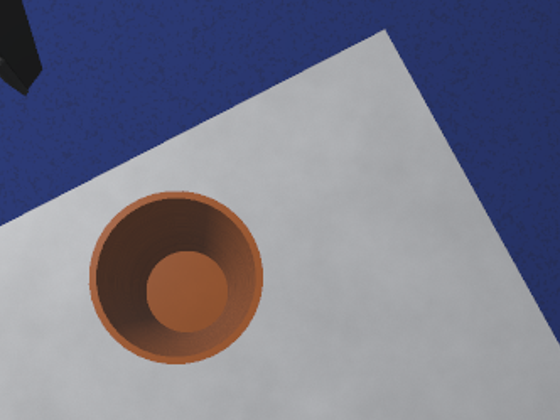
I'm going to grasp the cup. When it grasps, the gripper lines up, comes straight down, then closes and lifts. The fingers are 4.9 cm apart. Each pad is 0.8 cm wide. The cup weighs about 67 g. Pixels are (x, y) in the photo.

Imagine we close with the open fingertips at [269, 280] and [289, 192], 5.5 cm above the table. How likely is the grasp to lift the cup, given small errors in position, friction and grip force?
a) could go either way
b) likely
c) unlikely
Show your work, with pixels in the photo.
Way in: a finger hits the cup at [263, 284].
Answer: c
